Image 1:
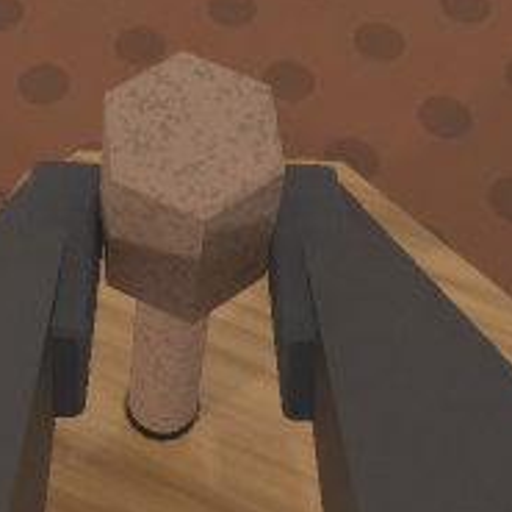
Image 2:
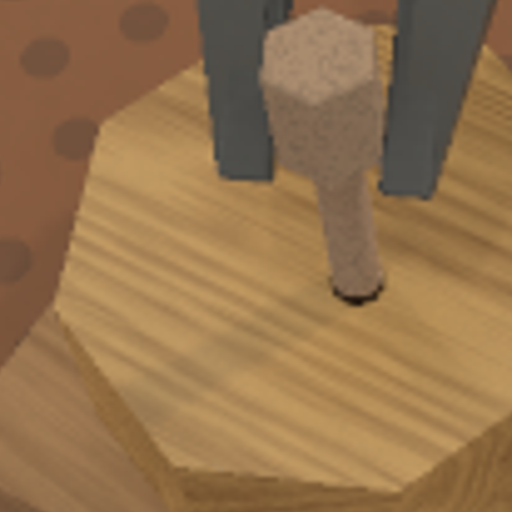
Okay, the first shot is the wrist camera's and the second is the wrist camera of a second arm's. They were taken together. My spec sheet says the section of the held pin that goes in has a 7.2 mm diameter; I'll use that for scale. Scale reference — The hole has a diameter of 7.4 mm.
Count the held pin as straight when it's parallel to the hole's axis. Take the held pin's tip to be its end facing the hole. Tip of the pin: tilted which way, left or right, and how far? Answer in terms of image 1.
2.1° to the left

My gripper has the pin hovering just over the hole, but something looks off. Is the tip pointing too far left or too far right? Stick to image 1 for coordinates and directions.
Too far left.

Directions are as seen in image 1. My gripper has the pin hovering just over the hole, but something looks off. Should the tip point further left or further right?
Further right.

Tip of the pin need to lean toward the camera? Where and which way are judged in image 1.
Yes

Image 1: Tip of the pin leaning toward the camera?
No

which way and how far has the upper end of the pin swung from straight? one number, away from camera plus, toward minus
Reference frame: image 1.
-5.6°
